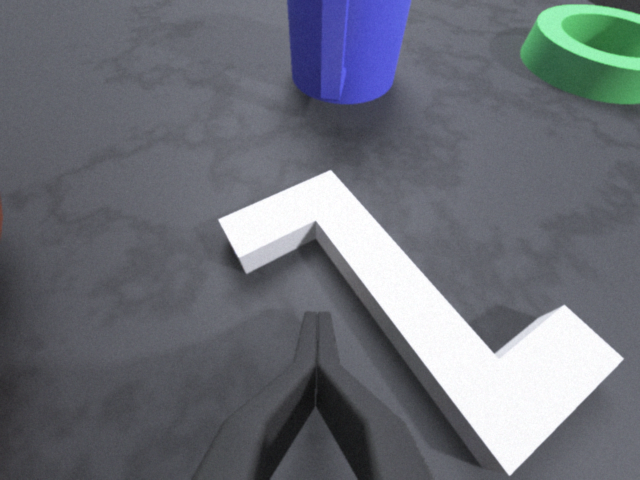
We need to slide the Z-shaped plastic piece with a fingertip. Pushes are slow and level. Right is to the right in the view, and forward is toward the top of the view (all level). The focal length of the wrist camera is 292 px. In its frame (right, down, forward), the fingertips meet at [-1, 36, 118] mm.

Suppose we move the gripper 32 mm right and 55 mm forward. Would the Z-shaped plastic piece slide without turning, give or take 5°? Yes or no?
No

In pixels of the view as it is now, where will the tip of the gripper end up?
[380, 220]

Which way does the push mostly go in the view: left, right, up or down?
up

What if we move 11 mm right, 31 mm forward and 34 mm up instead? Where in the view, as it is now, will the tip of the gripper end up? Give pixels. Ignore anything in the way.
[349, 218]
